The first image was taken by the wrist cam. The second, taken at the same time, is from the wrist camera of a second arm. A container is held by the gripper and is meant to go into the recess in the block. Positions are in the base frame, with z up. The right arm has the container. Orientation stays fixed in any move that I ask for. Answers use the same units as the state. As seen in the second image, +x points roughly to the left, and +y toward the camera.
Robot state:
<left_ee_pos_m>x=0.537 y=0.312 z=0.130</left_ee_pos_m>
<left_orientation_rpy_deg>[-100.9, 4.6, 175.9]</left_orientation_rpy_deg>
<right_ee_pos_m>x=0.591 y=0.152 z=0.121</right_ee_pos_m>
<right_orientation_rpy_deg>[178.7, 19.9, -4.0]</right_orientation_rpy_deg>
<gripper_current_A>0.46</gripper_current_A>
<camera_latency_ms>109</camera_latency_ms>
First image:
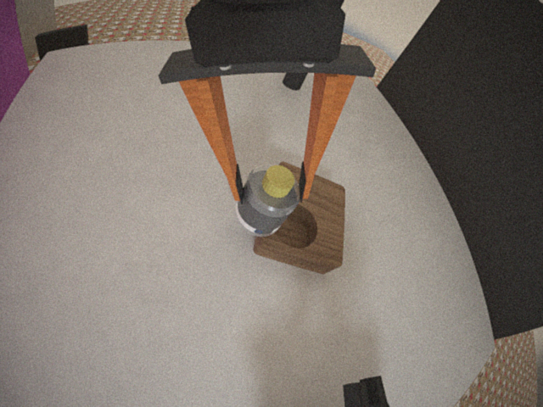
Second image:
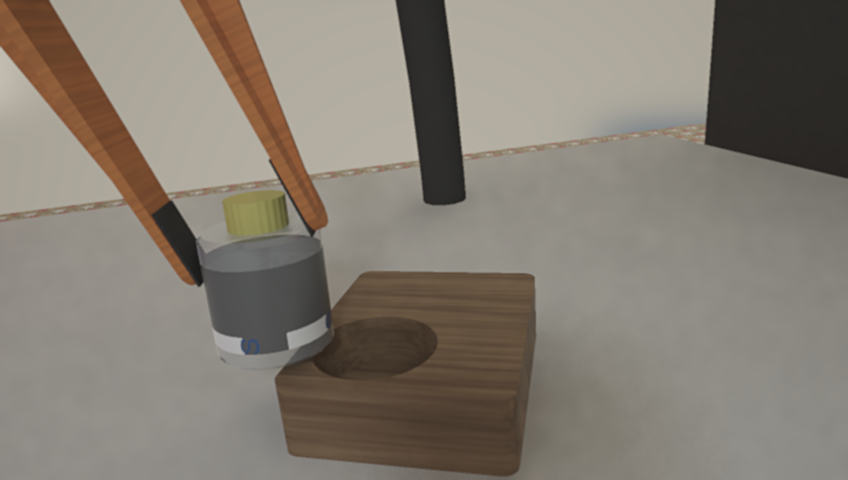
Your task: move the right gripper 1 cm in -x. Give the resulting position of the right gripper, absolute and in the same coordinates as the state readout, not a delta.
x=0.581 y=0.152 z=0.121
